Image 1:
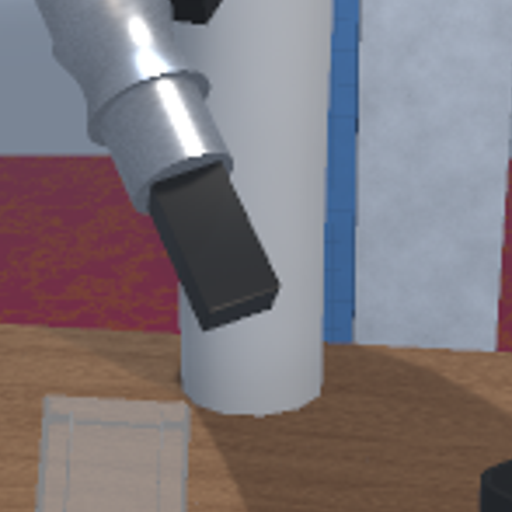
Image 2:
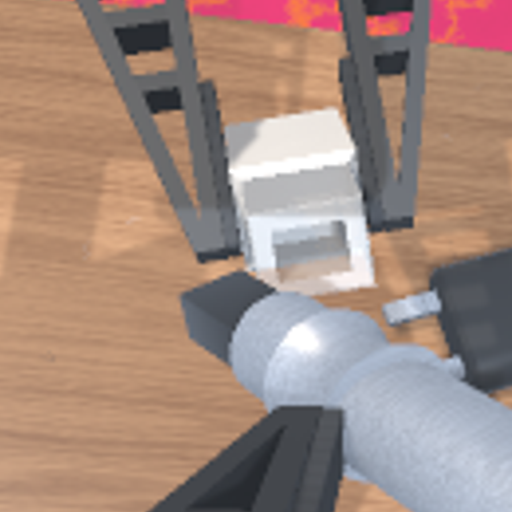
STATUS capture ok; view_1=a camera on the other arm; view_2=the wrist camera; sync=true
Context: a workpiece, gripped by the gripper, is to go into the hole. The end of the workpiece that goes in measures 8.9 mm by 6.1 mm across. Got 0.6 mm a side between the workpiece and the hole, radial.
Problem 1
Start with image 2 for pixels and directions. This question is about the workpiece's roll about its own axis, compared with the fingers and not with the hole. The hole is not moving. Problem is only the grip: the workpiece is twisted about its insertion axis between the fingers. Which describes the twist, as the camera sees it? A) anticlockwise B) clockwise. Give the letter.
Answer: A

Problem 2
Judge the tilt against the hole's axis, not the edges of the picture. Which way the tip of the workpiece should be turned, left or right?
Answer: It should be turned to the right.

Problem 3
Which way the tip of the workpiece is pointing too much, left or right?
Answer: It points too much to the left.

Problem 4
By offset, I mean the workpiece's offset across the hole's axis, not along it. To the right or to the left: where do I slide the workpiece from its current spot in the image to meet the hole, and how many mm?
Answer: To the right, 13.5 mm
